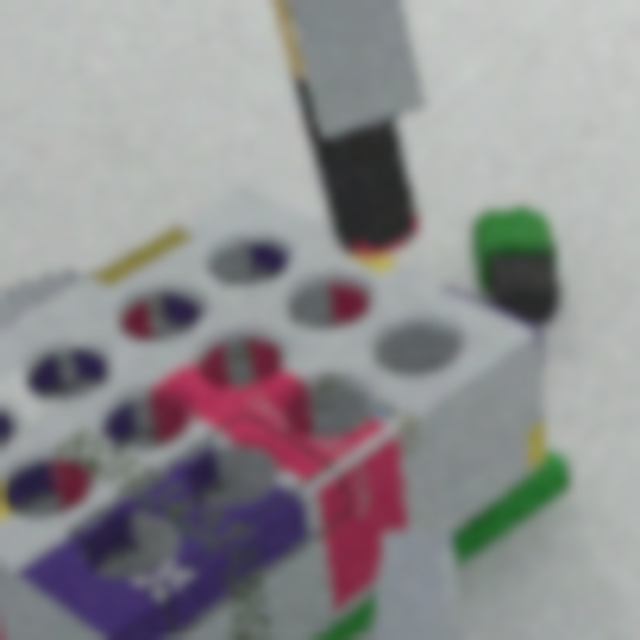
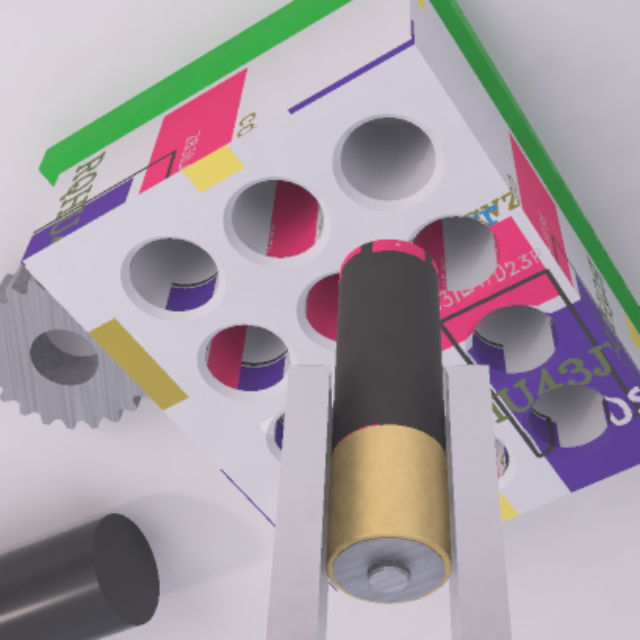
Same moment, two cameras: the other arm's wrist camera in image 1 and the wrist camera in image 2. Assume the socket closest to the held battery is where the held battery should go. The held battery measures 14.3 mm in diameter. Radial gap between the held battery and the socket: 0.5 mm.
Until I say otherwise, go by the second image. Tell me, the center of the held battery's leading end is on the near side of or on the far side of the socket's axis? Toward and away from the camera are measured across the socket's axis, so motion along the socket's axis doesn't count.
far side
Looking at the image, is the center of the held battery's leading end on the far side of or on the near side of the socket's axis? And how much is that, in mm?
4.7 mm to the far side
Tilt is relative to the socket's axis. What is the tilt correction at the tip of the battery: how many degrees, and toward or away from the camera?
7° away from the camera
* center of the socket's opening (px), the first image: (415, 344)
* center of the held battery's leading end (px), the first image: (378, 233)
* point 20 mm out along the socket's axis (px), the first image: (407, 247)
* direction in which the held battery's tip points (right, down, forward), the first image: [0.13, 0.76, 0.64]
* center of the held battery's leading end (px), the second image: (388, 274)
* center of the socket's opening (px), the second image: (388, 164)
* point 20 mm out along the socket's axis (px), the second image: (388, 232)
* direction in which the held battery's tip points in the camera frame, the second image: [0.00, -0.67, 0.74]
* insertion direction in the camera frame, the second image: [0.00, -0.57, 0.82]
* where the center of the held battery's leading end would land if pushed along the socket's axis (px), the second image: (388, 189)
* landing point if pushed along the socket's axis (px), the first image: (389, 349)
